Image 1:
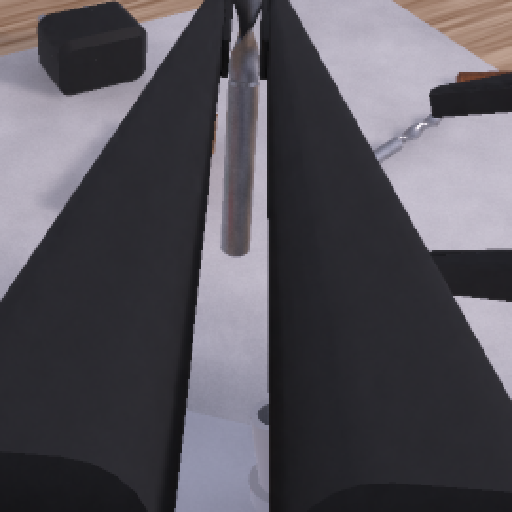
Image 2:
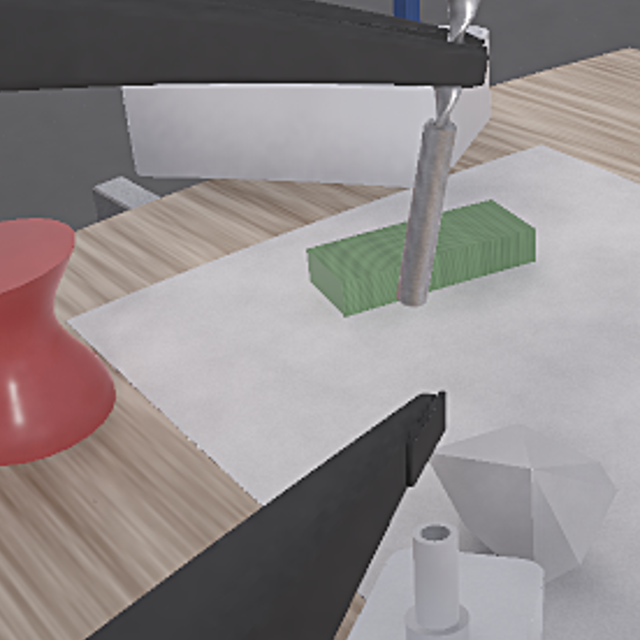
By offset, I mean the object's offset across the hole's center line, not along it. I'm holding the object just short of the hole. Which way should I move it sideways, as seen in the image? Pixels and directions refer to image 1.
Right.
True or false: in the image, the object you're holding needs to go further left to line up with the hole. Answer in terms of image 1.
False
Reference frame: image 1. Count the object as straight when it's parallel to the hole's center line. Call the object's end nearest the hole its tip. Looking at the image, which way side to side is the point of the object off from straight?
Left
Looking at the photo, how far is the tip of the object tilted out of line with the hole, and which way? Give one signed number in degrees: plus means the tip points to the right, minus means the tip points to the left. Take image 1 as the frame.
-9°
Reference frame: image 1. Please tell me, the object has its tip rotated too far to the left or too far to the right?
Too far to the left.
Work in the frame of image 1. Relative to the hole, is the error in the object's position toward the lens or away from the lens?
Toward the lens
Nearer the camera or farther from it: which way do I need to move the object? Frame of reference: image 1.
Farther from it.
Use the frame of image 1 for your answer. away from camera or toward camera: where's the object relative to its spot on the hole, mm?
toward camera, 3 mm
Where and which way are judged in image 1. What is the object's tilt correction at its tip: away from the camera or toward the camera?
The tip needs 8° away from the camera.
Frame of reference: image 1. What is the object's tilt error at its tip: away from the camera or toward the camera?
The tip is off by 8° toward the camera.
